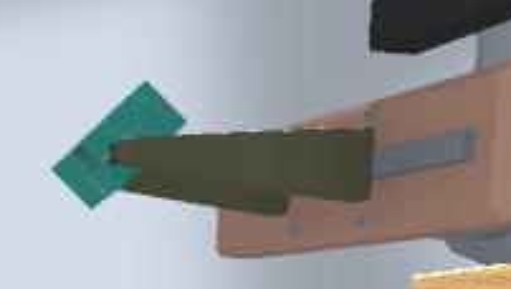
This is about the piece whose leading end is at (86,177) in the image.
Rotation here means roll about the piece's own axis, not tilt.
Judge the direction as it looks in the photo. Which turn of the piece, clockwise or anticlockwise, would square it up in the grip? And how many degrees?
11.6 degrees clockwise

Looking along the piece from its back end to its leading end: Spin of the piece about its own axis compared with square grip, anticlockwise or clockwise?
clockwise
